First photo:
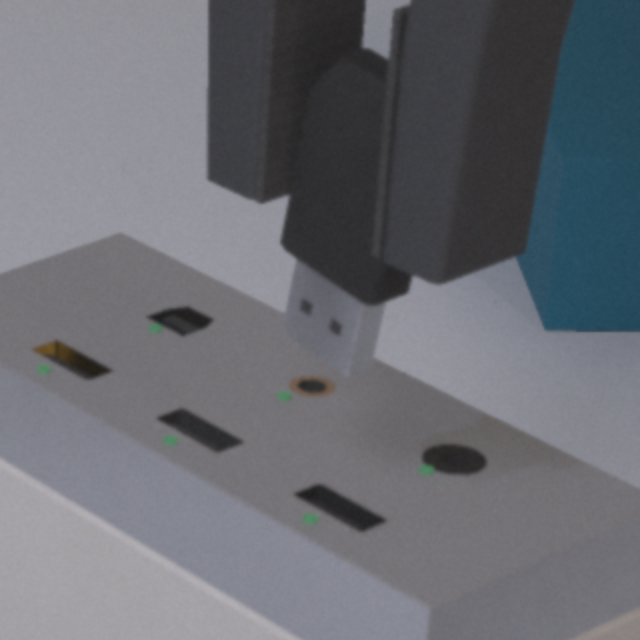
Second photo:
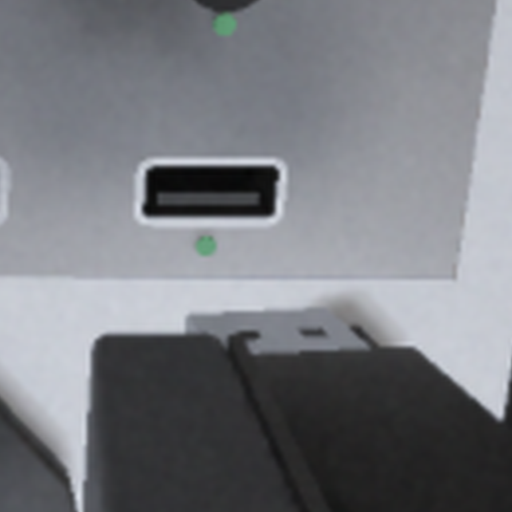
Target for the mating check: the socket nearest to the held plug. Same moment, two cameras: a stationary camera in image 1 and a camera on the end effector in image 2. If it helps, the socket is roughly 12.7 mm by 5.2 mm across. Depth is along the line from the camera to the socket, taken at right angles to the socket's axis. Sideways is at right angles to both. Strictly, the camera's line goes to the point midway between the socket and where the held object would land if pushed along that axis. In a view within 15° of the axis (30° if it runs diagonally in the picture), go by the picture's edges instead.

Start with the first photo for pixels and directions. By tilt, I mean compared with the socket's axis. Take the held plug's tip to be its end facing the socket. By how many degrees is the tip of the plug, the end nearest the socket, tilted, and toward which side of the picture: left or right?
6.3° to the left
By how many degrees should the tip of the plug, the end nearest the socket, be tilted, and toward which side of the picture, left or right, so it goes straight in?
6.3° to the right
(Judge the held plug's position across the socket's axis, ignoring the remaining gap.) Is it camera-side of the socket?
Yes.
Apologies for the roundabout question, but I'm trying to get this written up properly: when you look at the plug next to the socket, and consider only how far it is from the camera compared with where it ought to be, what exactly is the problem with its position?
It's too close to the camera
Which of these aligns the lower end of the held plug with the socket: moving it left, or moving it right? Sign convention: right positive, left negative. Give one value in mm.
3.4
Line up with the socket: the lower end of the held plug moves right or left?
right
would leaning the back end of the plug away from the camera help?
yes
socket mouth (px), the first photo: (340, 507)
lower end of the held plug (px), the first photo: (325, 349)
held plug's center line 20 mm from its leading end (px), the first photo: (354, 215)
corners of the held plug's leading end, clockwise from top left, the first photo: (280, 331), (305, 321), (372, 368), (346, 378)
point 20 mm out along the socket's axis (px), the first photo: (351, 372)
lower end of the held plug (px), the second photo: (253, 334)
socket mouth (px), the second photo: (210, 192)
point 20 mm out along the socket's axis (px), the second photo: (248, 257)
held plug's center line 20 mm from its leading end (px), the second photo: (348, 434)
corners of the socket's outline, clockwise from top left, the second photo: (145, 166), (279, 165), (274, 218), (141, 217)
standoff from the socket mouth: 24.9 mm
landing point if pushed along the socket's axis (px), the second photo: (206, 242)
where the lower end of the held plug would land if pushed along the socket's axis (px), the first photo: (312, 519)
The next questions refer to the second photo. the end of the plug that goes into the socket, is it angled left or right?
left
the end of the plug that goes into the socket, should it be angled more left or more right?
right
